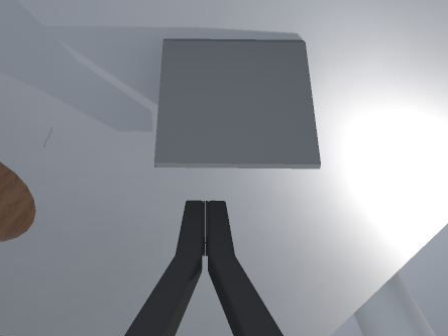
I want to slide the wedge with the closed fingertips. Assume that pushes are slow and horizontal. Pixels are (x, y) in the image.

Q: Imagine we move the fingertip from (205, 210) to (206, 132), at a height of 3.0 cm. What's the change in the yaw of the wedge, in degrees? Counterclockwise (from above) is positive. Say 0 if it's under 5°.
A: -13
